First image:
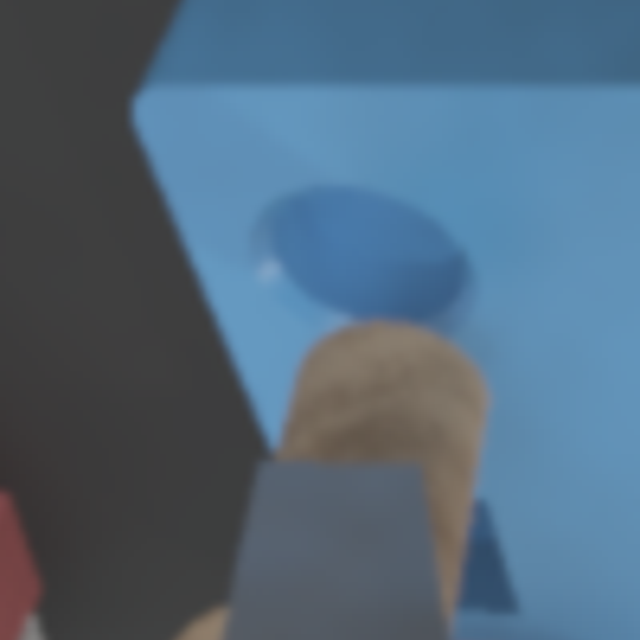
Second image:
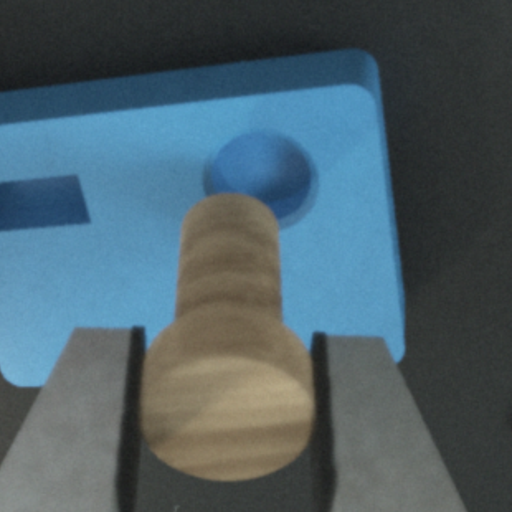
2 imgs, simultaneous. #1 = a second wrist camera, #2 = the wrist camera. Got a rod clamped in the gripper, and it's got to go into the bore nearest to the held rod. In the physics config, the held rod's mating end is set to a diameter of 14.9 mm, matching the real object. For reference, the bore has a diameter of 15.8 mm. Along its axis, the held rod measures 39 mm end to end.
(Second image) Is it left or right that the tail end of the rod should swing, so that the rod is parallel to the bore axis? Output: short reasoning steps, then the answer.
Tip at (229, 233)
30 mm back along its center line: (227, 373)
If it were straight, that would be at (196, 352)
The difference has a component of 35.4 px right
At about 7.86 px/mm, that's 35.4 / 7.86 = 4.5 mm
Its tail end leans asin(4.5 / 30) = 9° that way, so its tip points left
=> left

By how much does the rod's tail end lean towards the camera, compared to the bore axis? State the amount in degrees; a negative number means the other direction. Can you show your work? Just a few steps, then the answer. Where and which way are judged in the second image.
If it were straight, the rod would be seen about 32° from end-on
It's seen about 37° from end-on
Its tail end leans 37 - 32 = 5° farther from the camera, so its tip points closer to the camera
=> -5

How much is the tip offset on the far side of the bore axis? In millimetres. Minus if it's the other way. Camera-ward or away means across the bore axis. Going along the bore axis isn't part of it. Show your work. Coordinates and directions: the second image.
The second image: tip at (229, 233), bore at (260, 181)
The first image: tip at (391, 394), bore at (362, 270)
Let g be the gap along the axis, d the offset away from the second image's camera, and s the offset to the right in the second image
s ≈ -2.4 mm
In the second image it looks 8.6 mm out along the axis: 0.47 g + 0.88 d + 0.01 s = 8.6
In the first image it looks 8.1 mm out along the axis: 0.77 g - 0.04 d - 0.63 s = 8.1
Solving: g = 8.8 mm, d = 5.1 mm
=> 5.1
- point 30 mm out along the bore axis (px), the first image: (249, 586)
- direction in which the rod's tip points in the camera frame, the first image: [0.18, -0.71, 0.68]
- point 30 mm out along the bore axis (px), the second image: (233, 287)
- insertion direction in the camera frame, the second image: [0.15, -0.51, 0.84]
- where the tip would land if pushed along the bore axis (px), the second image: (237, 205)
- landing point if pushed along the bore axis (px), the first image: (420, 309)
